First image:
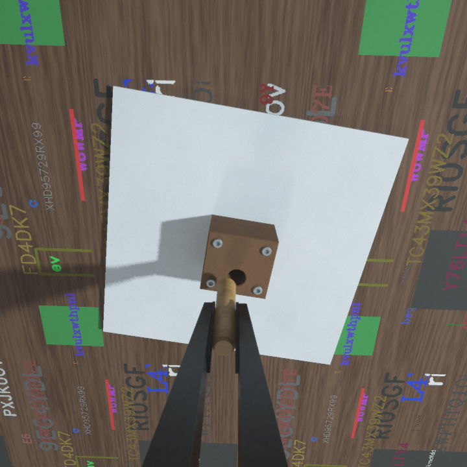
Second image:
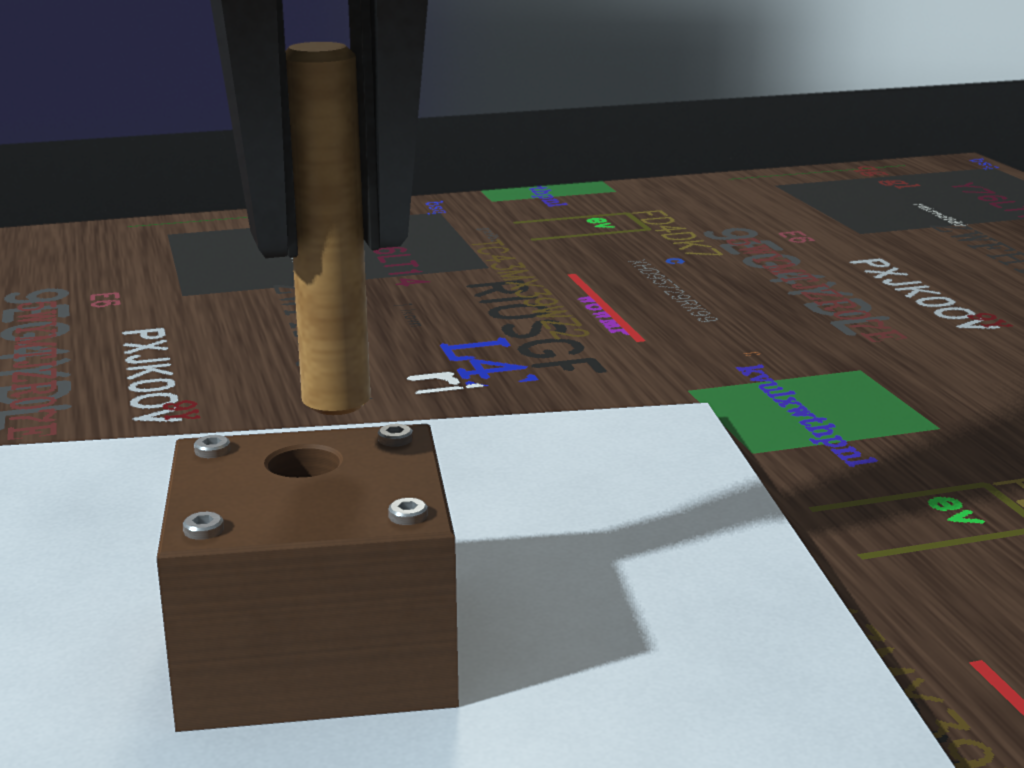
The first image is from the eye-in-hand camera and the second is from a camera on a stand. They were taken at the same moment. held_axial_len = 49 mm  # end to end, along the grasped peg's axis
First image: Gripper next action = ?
Move the grasped peg 5.0 mm right. Then push it straight in.
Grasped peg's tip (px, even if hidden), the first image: (226, 284)
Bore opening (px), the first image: (236, 277)
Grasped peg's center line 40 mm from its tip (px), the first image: (224, 333)
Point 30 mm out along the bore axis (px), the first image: (236, 309)
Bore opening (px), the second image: (303, 460)
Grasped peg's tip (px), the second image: (336, 404)
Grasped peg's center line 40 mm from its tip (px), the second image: (321, 116)
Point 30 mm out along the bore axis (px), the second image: (290, 254)
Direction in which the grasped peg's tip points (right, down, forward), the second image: [0.00, 0.93, 0.38]
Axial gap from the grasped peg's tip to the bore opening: 7.8 mm
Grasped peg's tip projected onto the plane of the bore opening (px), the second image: (339, 456)
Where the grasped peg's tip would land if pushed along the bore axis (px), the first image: (227, 277)
